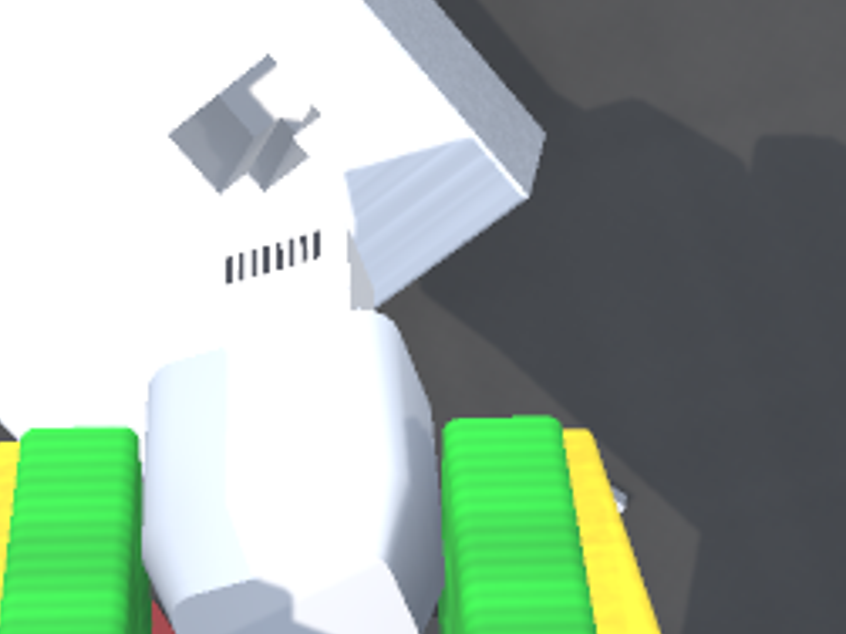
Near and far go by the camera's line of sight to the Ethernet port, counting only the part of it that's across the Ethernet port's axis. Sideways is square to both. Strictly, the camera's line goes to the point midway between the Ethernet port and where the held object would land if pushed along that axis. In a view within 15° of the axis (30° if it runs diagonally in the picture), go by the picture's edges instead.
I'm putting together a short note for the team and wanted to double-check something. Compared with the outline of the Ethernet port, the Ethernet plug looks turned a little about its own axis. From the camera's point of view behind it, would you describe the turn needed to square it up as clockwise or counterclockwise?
Counterclockwise

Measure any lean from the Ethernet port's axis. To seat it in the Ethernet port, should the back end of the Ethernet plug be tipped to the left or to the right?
left

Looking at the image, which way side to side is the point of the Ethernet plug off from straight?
Left

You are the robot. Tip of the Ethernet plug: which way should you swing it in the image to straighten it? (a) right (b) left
a

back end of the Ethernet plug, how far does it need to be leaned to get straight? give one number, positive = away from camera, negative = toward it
-7°

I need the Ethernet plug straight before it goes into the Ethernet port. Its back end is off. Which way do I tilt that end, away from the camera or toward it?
Toward the camera.

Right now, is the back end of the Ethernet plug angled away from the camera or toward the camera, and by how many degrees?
Away from the camera, 7 degrees

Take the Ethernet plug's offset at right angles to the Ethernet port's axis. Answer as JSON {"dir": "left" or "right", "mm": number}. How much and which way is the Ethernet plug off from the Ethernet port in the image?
{"dir": "right", "mm": 8.9}

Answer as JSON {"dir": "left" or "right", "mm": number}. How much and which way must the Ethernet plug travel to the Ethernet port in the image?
{"dir": "left", "mm": 8.9}

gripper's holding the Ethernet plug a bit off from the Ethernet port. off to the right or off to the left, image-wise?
to the right
